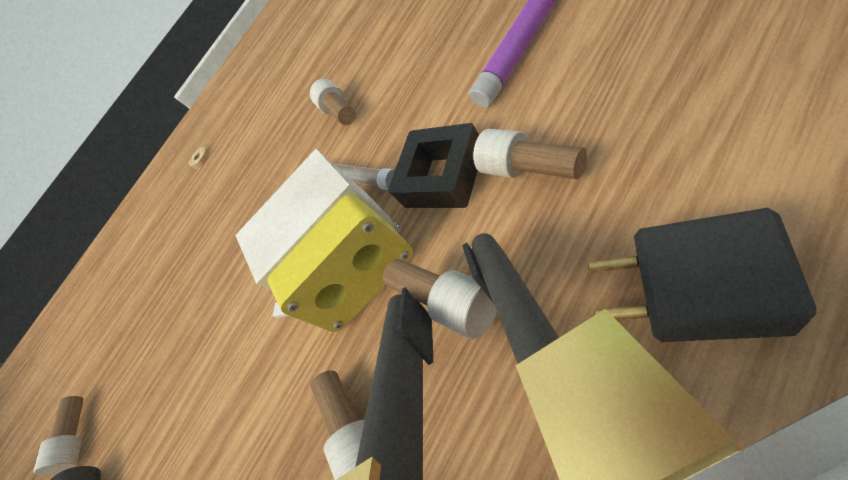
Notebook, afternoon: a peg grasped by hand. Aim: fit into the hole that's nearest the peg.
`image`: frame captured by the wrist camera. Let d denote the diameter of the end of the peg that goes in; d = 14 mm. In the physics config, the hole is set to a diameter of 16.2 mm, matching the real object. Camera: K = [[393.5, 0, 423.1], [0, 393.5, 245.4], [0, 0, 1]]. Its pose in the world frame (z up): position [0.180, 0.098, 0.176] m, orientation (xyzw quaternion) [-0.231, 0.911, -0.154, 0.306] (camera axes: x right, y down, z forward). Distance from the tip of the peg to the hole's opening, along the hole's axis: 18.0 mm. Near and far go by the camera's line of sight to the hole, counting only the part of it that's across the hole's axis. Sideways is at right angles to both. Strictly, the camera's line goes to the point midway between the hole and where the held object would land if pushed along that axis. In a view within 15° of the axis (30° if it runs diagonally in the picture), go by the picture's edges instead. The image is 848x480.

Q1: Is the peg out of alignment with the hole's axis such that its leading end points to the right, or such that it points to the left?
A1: left
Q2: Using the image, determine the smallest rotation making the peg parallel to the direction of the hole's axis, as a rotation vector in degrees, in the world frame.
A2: [0, -1, -20]
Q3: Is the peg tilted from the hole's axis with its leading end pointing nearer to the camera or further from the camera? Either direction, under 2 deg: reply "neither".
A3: further
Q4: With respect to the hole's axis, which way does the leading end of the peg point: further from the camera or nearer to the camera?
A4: further
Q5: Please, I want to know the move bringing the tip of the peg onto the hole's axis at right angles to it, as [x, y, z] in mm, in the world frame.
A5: [1.4, 5.0, 1.5]
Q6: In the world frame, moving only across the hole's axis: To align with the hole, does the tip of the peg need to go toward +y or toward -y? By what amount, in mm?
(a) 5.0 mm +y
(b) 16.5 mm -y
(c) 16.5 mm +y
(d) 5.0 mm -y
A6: a
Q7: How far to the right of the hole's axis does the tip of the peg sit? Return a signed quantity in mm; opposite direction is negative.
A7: 5.4
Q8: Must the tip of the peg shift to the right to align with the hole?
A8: no
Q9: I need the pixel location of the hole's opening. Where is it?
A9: (367, 258)
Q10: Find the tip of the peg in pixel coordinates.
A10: (394, 273)
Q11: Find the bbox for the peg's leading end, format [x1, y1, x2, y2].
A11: [383, 258, 405, 287]
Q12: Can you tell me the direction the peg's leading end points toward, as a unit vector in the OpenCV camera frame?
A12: [-0.73, -0.26, 0.64]
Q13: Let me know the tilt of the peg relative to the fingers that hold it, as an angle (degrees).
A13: 47 deg
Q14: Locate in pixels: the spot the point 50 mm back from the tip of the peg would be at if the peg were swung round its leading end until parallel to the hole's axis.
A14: (458, 350)
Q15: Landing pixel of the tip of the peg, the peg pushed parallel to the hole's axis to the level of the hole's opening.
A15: (376, 251)
